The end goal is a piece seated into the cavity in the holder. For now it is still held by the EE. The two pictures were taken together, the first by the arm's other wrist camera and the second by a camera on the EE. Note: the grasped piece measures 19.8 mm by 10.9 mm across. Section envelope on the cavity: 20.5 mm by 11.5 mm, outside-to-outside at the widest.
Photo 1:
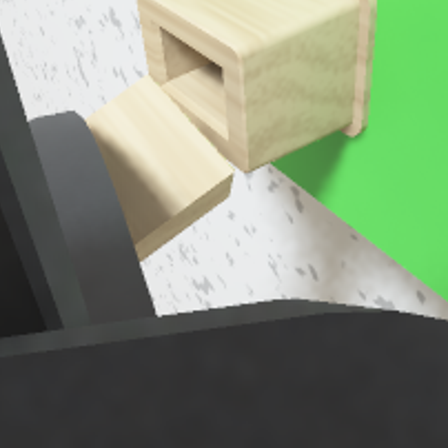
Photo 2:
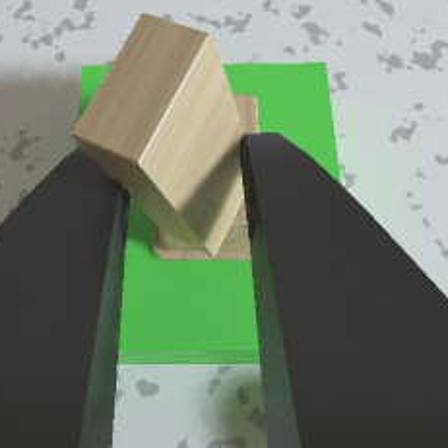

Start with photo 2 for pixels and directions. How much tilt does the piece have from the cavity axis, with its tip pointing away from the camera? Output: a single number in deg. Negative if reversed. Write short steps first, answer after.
Tip at (213, 203)
30 mm back along its center line: (177, 143)
If it were straight, that would be at (220, 134)
The difference has a component of 10.3 px closer to the camera
At about 5.66 px/mm, that's 10.3 / 5.66 = 1.8 mm
Its rear end leans asin(1.8 / 30) = 3° that way, so its tip points farther from the camera
=> +3
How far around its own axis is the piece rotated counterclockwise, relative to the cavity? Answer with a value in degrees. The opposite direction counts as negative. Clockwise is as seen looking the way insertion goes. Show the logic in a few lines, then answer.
Across its tip, its midline runs from (191, 246) to (234, 161)
Matched to the cavity, that would run from (214, 250) to (211, 158)
So it's rolled about 29° clockwise
=> -29
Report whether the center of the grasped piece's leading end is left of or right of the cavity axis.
right
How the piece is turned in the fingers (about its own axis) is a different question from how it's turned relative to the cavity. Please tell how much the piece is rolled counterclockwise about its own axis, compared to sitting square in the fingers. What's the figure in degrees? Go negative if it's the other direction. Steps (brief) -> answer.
Across its tip, its midline runs from (191, 246) to (234, 161)
Square in the fingers, that would run from (214, 250) to (211, 158)
So it's rolled about 28° clockwise
=> -28
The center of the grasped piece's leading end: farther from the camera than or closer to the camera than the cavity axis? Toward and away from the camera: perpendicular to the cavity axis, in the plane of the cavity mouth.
closer
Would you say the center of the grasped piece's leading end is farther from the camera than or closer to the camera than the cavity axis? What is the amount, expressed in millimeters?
14.6 mm closer
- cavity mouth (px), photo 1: (187, 78)
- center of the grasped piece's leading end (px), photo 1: (190, 135)
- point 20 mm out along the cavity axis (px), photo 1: (82, 124)
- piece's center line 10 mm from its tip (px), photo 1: (137, 174)
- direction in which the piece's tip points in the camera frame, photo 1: [0.81, -0.59, 0.04]
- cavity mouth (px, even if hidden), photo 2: (209, 155)
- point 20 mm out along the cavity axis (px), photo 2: (212, 111)
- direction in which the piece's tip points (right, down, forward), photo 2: [0.25, 0.37, 0.90]
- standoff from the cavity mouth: 8.3 mm
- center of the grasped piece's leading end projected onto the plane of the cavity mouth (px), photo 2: (211, 216)
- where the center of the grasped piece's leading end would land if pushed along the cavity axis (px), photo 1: (237, 113)
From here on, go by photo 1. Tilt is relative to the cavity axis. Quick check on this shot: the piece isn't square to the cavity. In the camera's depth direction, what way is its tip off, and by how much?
Toward the camera, 6°
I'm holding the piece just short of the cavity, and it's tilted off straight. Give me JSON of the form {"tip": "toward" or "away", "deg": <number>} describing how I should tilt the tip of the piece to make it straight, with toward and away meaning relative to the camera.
{"tip": "away", "deg": 6}
